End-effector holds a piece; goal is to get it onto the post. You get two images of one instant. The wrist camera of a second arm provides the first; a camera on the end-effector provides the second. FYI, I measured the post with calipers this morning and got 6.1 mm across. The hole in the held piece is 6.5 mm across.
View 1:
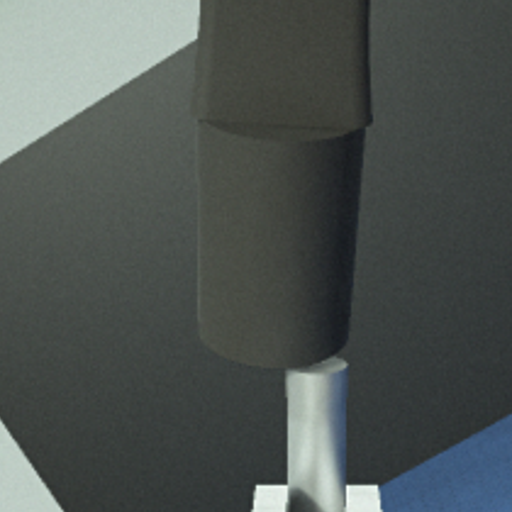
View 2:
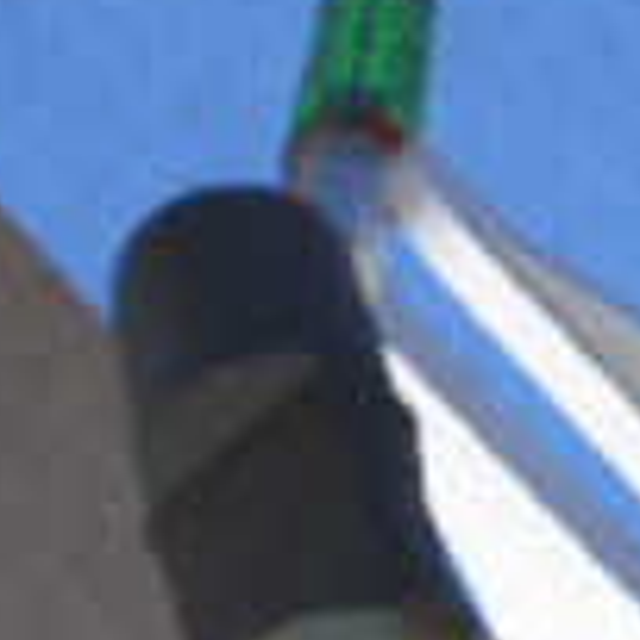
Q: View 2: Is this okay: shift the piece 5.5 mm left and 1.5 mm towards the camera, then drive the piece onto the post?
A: No. That move goes the wrong way. Tilt the piece's tail end 12° left and 5° towards the camera, pivoting on its leading end. Shift the piece 5.5 mm right and 1.5 mm towards the camera. Then guide it straight on.
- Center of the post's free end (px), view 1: (316,364)
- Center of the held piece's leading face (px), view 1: (273,331)
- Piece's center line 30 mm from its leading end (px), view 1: (284,31)
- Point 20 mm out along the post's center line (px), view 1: (316,161)
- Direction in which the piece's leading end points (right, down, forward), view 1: [-0.05, 0.79, 0.60]
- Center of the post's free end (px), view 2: (329,282)
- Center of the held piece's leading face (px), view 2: (234,296)
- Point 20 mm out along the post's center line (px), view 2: (310,392)
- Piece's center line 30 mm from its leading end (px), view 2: (297,540)
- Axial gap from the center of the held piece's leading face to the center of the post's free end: 2.4 mm
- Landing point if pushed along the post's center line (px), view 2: (237,284)
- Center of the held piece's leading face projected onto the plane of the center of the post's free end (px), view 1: (274,353)
